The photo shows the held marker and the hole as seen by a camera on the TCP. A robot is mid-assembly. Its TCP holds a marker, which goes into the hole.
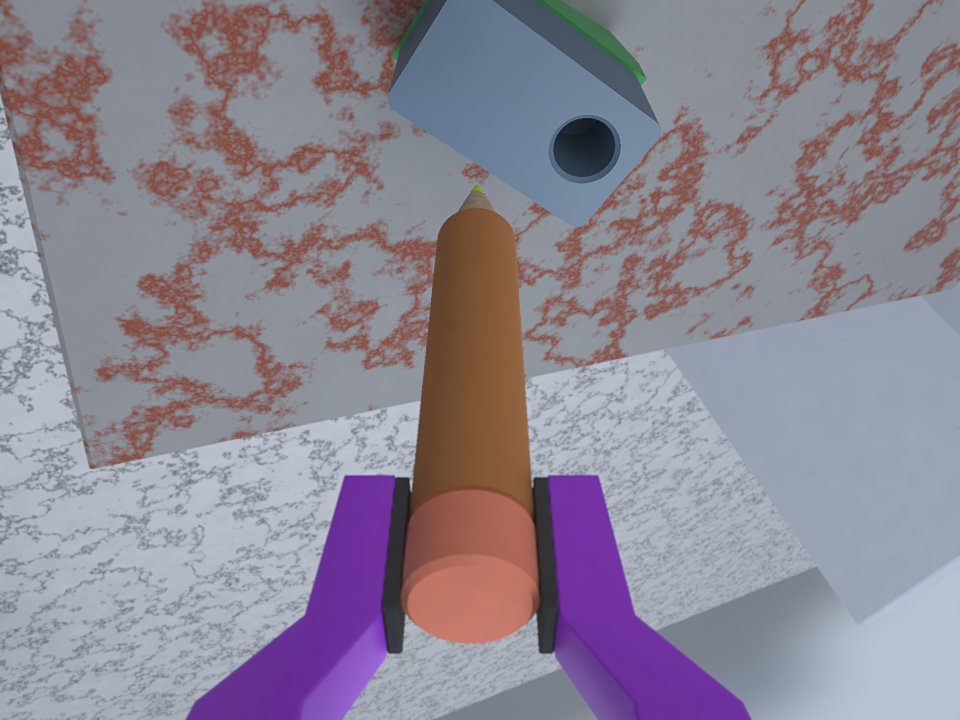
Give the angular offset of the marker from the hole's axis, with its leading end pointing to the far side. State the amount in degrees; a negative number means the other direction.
1
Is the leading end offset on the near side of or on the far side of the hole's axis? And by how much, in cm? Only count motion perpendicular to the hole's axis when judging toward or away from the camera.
0.91 cm to the near side
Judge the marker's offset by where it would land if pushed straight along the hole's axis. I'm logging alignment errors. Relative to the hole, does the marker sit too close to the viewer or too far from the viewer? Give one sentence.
It sits too close to the viewer.
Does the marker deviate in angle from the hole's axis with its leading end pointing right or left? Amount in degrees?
0°
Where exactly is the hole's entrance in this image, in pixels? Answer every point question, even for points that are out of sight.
[584, 150]
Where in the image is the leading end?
[477, 188]
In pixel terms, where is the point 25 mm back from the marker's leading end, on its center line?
[476, 230]
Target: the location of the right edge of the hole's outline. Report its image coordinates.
[615, 145]
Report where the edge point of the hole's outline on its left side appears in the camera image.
[553, 154]
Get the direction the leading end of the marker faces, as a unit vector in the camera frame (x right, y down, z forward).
[0.00, -0.59, 0.81]
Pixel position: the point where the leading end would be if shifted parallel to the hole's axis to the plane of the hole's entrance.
[477, 138]
